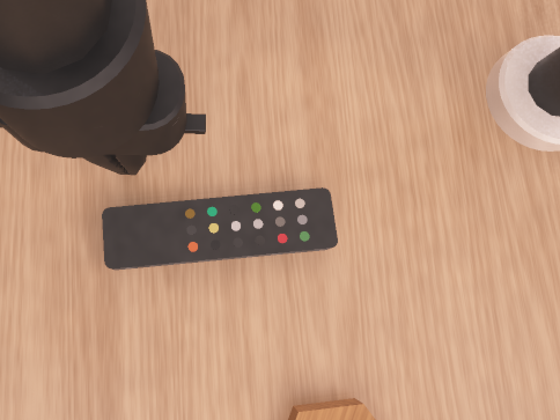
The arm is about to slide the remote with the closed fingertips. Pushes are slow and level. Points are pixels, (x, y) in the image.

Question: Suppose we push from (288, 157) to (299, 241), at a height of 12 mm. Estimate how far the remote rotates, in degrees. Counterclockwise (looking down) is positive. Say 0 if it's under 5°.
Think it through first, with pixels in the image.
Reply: In the image, it goes mostly down.
The center of mass is at (218, 229).
The push's line passes right of the center of mass.
Pushing down, right of the center of mass, turns it clockwise.
Answer: -23
